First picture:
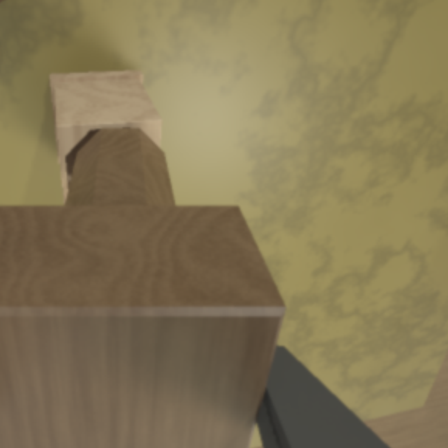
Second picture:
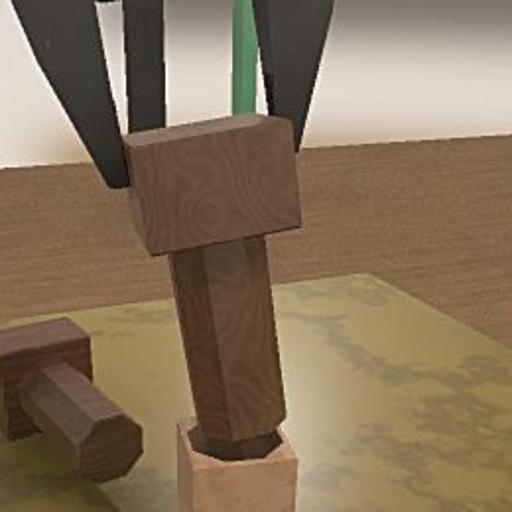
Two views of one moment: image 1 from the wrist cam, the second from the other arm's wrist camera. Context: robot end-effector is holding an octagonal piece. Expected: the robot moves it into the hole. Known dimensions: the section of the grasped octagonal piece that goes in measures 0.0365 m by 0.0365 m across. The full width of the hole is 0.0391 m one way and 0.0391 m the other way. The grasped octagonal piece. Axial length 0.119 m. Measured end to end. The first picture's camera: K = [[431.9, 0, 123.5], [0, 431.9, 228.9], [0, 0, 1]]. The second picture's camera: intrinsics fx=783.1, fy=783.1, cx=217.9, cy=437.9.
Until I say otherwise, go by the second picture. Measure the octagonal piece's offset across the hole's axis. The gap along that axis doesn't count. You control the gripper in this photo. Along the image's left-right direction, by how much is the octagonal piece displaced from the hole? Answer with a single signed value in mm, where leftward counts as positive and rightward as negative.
-3.0 mm
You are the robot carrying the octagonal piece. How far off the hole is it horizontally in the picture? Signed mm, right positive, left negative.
+3.0 mm
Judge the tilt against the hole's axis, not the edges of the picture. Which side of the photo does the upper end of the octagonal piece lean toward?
The left.
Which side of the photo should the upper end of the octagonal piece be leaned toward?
The right.
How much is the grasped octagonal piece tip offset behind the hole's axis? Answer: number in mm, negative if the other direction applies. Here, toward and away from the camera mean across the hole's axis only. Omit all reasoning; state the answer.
+4.0
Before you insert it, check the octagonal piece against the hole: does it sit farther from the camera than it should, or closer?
Farther
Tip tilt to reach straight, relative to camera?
3° away from the camera.
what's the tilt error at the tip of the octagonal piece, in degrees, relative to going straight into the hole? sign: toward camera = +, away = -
+3°
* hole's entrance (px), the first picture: (110, 170)
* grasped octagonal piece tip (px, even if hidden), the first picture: (121, 168)
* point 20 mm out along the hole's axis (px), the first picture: (116, 193)
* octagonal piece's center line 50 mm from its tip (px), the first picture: (120, 229)
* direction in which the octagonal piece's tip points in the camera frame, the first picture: [0.00, -0.53, 0.85]
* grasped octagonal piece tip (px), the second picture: (241, 422)
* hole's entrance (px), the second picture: (234, 437)
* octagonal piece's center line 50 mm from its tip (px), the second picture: (224, 311)
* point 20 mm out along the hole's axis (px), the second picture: (235, 395)
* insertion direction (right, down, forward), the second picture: [-0.01, 0.87, 0.49]
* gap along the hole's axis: 5.0 mm
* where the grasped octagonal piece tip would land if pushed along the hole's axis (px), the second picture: (241, 432)
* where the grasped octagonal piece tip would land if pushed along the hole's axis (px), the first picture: (119, 162)
